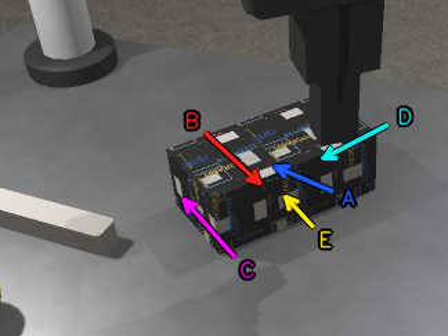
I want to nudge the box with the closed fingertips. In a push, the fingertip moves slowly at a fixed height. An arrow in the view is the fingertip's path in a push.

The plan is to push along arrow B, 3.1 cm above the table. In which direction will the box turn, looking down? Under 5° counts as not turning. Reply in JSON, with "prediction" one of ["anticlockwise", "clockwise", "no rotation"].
{"prediction": "anticlockwise"}
